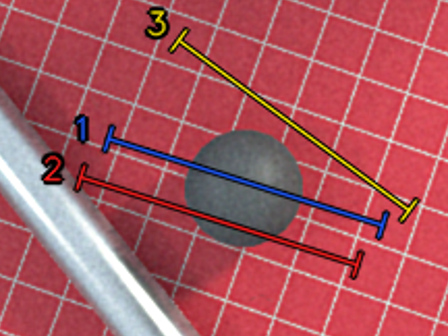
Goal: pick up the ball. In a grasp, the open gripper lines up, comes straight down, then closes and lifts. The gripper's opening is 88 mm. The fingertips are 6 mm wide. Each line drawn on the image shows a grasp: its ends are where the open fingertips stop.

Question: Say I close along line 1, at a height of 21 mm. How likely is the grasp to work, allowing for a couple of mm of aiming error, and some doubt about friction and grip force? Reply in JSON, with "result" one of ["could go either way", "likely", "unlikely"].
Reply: {"result": "likely"}
